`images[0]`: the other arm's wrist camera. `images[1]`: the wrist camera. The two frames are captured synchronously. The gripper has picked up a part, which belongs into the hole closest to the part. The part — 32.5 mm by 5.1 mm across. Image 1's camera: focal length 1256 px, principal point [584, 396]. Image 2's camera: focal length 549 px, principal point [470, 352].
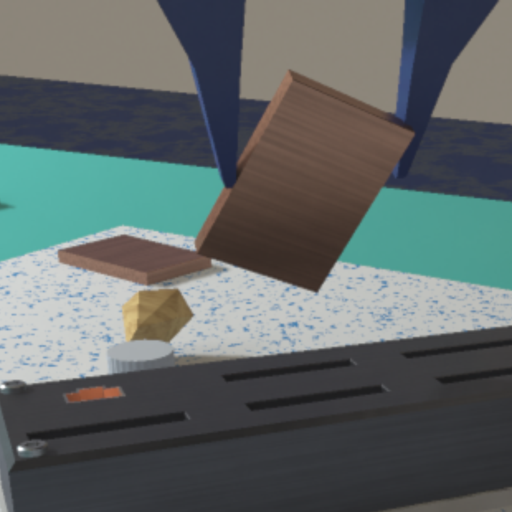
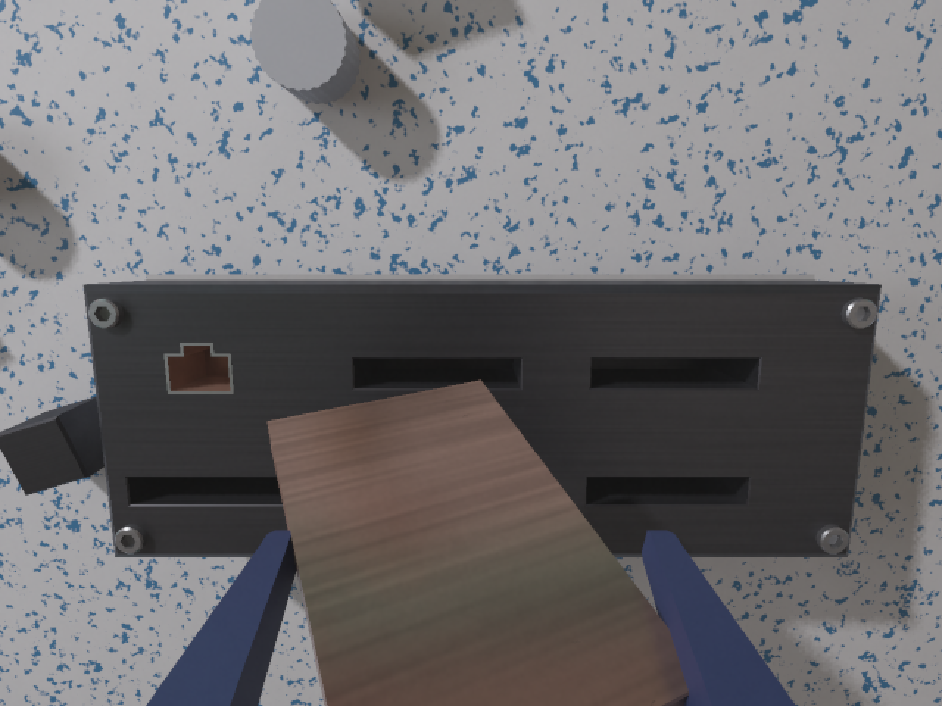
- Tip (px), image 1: [256, 268]

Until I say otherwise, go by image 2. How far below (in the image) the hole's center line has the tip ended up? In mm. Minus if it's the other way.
0
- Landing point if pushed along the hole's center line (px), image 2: [403, 374]

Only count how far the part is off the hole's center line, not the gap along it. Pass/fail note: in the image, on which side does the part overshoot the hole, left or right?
Left

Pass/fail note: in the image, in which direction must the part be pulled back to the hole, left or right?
Right
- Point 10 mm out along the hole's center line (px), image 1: [287, 332]
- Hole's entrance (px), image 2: [437, 373]
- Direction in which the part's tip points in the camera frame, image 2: [-0.41, -0.52, 0.75]

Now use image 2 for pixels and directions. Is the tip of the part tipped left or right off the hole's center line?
Left
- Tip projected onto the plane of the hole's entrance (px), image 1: [264, 373]
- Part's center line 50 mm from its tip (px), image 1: [353, 102]
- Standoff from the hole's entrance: 27 mm
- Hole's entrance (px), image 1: [290, 369]
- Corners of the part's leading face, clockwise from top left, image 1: [193, 242], [313, 282], [317, 293], [196, 254]

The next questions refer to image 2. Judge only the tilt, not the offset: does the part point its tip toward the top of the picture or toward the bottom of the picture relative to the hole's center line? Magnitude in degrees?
Up, 23 degrees
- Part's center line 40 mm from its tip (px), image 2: [500, 659]
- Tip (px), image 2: [381, 411]
